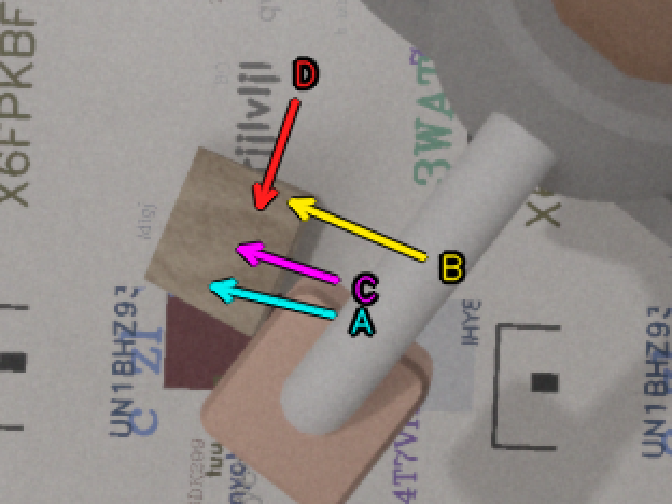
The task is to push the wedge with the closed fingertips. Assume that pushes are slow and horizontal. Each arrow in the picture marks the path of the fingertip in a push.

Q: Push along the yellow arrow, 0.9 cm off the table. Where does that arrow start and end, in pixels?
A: From (423, 257) to (292, 202)

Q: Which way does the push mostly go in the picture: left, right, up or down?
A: left

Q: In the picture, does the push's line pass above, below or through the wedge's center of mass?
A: Above it

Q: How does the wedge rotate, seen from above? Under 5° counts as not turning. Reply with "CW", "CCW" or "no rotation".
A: CCW
